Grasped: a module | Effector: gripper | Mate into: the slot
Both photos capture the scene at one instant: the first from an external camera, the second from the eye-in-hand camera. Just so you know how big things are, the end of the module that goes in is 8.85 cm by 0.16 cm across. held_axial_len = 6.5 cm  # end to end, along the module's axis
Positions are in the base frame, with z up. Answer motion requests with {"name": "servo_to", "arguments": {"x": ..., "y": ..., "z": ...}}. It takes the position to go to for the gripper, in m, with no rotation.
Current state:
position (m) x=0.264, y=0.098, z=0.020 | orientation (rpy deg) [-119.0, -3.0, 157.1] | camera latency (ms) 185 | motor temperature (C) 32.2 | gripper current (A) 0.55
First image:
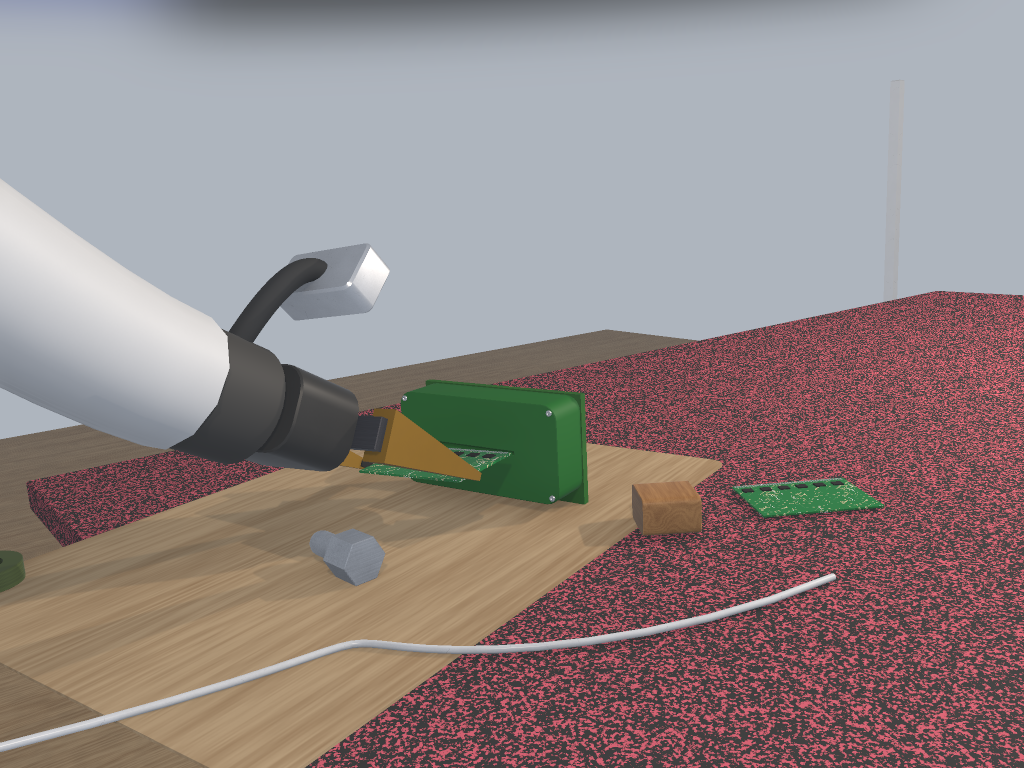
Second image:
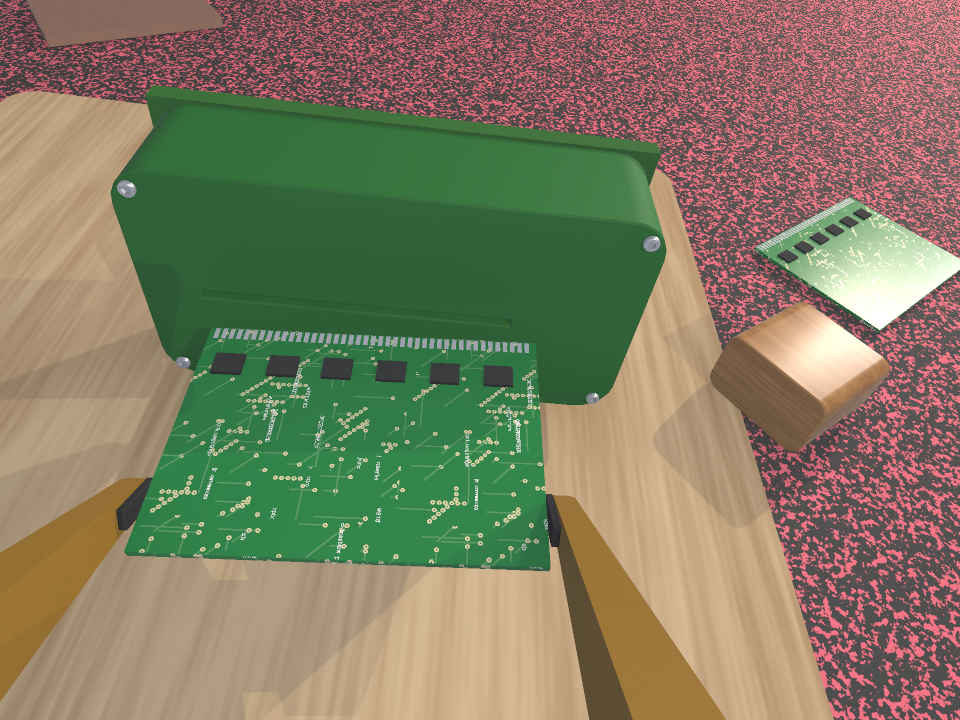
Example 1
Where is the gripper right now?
x=0.264, y=0.098, z=0.020
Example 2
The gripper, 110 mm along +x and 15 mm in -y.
{"name": "servo_to", "arguments": {"x": 0.374, "y": 0.083, "z": 0.020}}
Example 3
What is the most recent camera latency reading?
185 ms
